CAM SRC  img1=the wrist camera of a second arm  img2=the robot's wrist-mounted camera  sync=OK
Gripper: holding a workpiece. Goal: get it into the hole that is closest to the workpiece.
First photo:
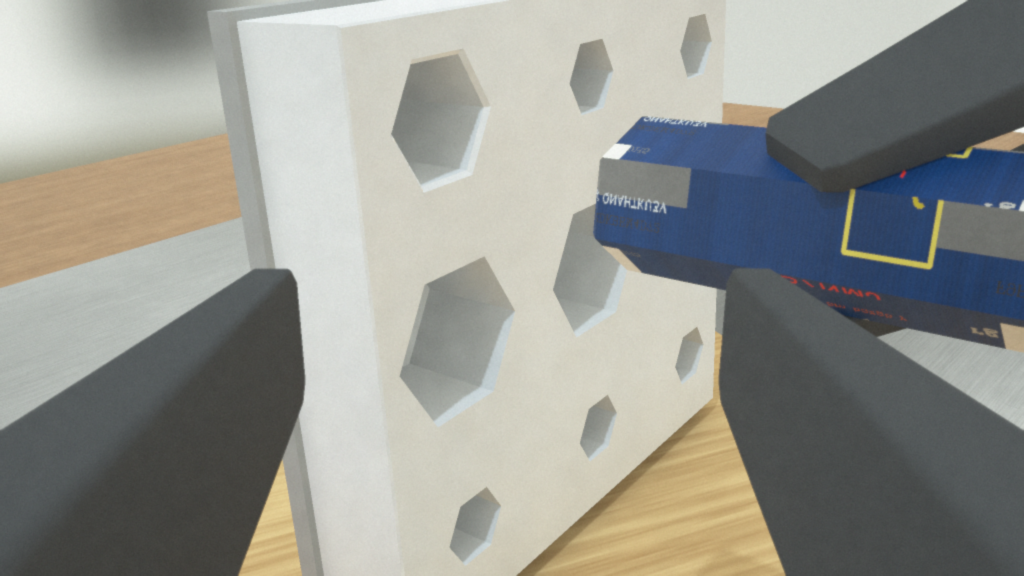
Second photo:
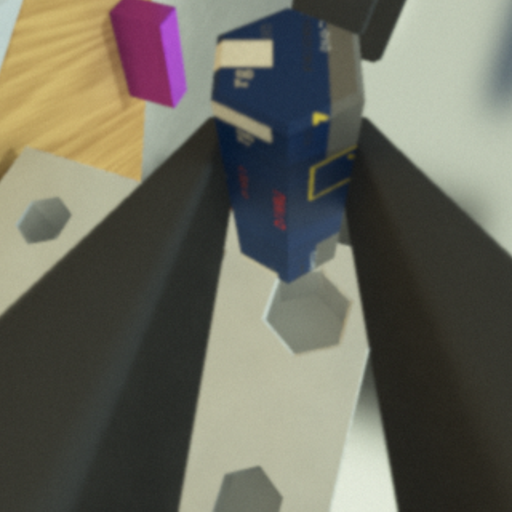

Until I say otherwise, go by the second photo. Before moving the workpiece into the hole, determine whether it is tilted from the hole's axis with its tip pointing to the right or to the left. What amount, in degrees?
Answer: 0°

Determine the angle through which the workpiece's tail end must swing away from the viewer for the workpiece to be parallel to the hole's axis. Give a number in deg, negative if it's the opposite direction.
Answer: 0

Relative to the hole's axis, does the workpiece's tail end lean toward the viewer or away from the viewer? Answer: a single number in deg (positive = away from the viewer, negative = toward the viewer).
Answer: 0

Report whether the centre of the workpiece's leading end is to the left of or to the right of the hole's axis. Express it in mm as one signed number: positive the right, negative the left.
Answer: -6.7

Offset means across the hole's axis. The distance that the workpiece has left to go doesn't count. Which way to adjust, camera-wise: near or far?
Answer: Near.

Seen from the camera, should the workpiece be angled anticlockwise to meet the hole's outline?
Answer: No

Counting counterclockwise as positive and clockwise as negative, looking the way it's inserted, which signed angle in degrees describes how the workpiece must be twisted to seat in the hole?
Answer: -19°
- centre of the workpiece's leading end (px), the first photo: [628, 193]
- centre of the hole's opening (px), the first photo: [443, 120]
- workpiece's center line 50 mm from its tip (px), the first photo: [940, 240]
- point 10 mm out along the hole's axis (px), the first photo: [482, 124]
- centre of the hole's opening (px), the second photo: [308, 309]
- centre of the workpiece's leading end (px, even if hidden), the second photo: [288, 234]
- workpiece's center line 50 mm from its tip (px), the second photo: [288, 119]
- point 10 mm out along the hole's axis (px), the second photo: [309, 299]
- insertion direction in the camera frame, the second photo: [0.00, 0.57, 0.82]
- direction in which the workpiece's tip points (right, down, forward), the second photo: [0.00, 0.57, 0.82]
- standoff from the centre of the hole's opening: 44.6 mm
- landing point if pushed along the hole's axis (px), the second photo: [288, 290]
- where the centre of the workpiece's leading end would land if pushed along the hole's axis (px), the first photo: [434, 163]
